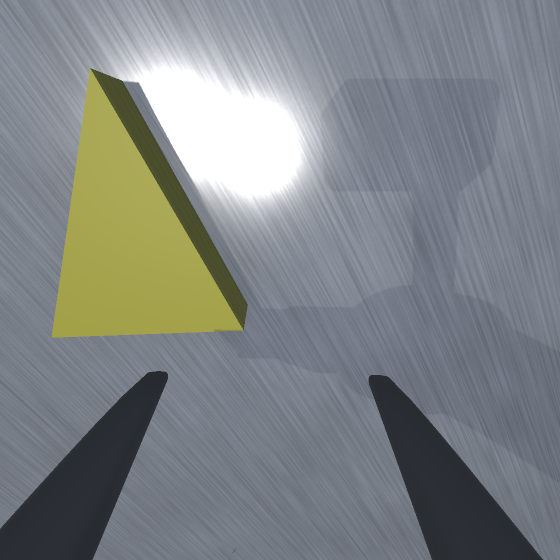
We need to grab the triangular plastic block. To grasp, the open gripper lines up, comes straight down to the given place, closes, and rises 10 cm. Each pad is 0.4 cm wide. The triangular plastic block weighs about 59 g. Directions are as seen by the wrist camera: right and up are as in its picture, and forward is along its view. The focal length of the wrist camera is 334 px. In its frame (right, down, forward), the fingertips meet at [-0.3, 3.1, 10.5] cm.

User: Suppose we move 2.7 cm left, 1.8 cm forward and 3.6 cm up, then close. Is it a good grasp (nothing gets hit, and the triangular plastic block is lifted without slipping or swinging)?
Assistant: No

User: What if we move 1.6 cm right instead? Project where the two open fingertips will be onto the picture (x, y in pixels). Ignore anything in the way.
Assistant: [219, 375] and [418, 379]
